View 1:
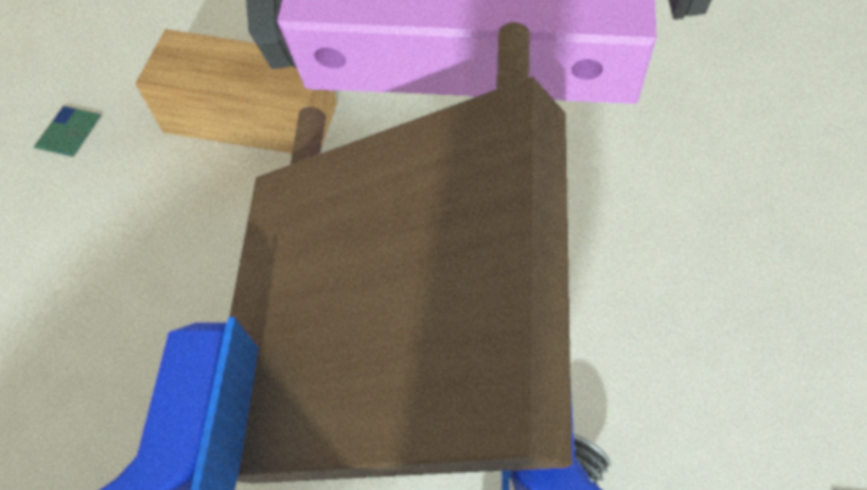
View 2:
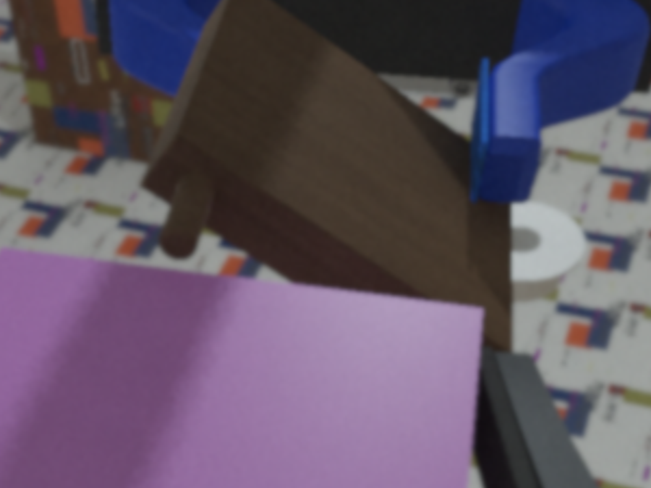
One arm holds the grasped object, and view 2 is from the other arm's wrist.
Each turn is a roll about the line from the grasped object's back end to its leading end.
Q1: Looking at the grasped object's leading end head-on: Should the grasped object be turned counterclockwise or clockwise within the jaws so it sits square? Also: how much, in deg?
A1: counterclockwise, 32°

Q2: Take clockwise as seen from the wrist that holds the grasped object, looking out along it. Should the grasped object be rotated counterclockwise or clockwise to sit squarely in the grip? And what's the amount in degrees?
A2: clockwise, 32°

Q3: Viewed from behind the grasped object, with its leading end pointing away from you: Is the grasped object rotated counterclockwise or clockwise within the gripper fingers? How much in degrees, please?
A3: counterclockwise, 32°
